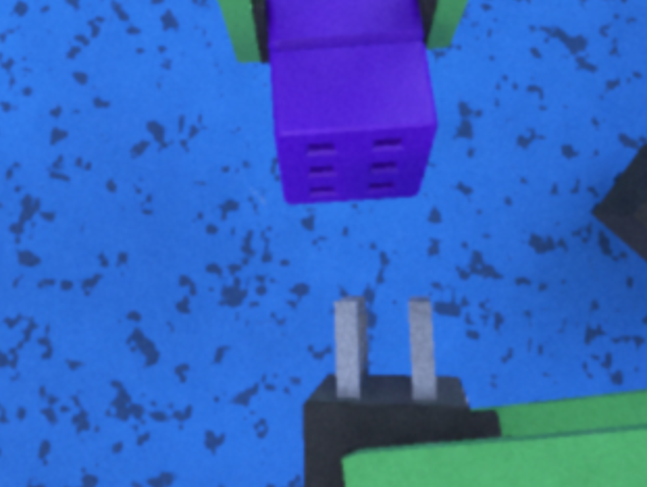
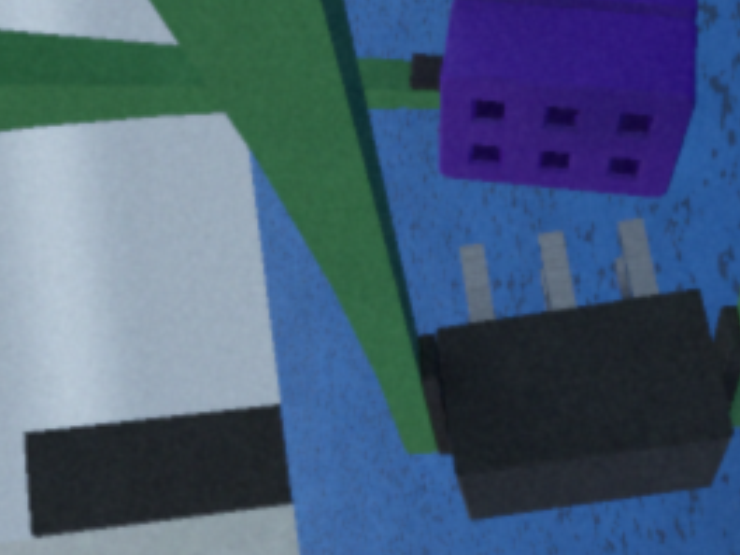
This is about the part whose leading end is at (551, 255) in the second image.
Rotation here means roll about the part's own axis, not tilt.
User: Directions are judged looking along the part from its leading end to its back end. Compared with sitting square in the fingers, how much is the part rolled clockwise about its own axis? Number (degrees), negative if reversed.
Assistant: +1
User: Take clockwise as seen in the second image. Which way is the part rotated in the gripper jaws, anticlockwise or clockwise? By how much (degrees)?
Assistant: Anticlockwise, 1°
